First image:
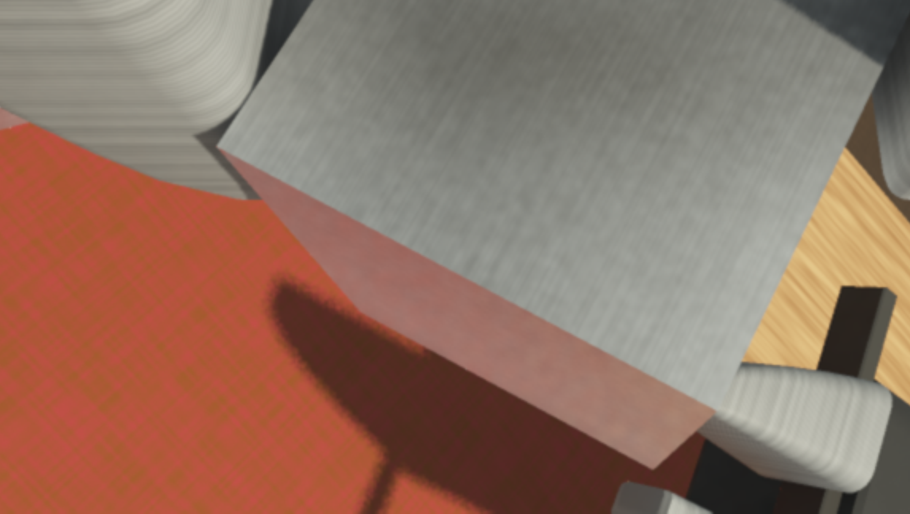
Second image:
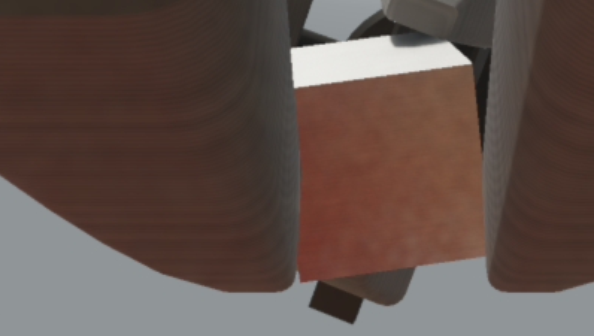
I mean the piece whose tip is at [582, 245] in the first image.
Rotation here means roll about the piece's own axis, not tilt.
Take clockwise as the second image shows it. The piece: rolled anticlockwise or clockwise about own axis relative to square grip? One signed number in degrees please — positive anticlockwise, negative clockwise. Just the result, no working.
28
